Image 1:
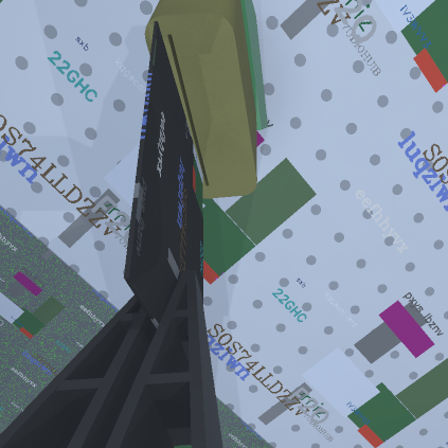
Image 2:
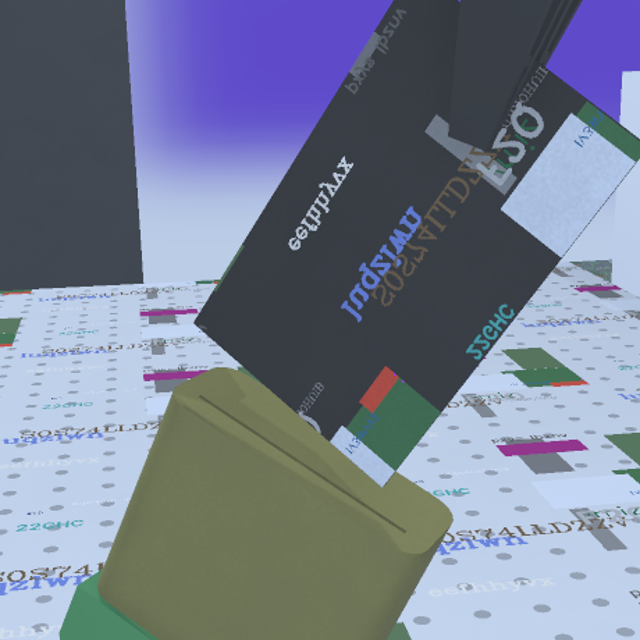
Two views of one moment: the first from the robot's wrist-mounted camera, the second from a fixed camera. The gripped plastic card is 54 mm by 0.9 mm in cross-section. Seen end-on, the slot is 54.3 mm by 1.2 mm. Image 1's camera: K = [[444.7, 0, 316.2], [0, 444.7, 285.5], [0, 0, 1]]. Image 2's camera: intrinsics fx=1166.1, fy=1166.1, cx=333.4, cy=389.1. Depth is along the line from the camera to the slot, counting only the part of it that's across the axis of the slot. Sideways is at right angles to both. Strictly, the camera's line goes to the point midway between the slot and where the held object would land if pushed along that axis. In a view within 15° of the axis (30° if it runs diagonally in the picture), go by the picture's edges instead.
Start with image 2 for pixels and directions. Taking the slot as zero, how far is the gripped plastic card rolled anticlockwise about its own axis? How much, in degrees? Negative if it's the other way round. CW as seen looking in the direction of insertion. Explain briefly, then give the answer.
Across its tip, its midline runs from [198, 327] to [377, 483]
Matched to the slot, that would run from [198, 327] to [377, 483]
So it's rolled about 0°
Final answer: 0
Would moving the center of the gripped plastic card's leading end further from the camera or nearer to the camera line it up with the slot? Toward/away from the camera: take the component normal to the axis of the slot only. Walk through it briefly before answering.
Image 2: tip at [286, 403], slot at [299, 462]
Image 1: tip at [182, 110], slot at [190, 120]
Let g be the gap along the axis, d the offset away from image 2's camera, and s the offset to the right in image 2
s ≈ -7.8 mm
In image 2 it looks 10.0 mm out along the axis: 0.86 g + 0.51 d + 0.01 s = 10.0
In image 1 it looks -2.1 mm out along the axis: 0.46 g - 0.58 d + 0.67 s = -2.1
Solving: g = 10.1 mm, d = 2.7 mm
Final answer: nearer
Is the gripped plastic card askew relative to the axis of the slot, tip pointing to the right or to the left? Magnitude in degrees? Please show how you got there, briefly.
Tip at [286, 403]
50 mm back along its center line: [417, 215]
If it were straight, that would be at [380, 194]
The difference has a component of 42.0 px to the right
At about 5.2 px/mm, that's 42.0 / 5.2 = 8.1 mm
Its back end leans asin(8.1 / 50) = 9° that way, so its tip points to the left
Final answer: left, 9°
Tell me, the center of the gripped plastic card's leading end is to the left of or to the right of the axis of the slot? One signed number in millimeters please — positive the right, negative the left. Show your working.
Tip at [286, 403], slot at [299, 462]
Gap along the axis ≈ 10.1 mm
Pushed straight in, it lands at [269, 441]
Its miss has a component of 36.4 px to the left
Scale that way ≈ 4.67 px/mm
Offset = 36.4 / 4.67 = 7.8 mm
Final answer: -7.8
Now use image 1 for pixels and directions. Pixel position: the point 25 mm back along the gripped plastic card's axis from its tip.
[180, 161]
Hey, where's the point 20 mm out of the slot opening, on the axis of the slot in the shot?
[184, 149]
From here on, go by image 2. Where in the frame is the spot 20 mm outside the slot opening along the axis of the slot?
[335, 386]
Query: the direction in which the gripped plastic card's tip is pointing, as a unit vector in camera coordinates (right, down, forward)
[-0.52, 0.73, 0.44]
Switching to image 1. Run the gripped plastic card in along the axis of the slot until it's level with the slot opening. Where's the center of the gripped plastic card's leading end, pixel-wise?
[185, 96]
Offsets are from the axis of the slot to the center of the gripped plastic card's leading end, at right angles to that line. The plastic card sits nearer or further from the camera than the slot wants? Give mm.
Nearer, 7.5 mm.
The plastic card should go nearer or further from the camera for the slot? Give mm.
Further, 7.5 mm.
